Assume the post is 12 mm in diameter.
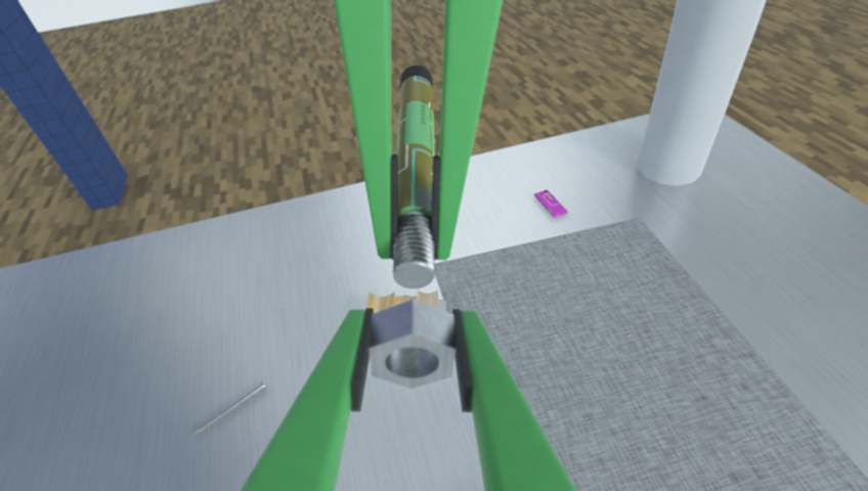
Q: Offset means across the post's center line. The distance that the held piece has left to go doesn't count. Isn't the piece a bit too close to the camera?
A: Yes
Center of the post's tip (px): [413, 276]
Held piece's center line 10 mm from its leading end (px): [412, 362]
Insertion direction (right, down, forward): [-0.01, -0.73, 0.69]
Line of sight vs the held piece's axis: 52°
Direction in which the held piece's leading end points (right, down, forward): [-0.01, -0.69, 0.72]
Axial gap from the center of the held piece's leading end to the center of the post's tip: 19.3 mm
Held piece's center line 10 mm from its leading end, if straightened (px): [412, 363]
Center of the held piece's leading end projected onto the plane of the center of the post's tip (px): [413, 269]
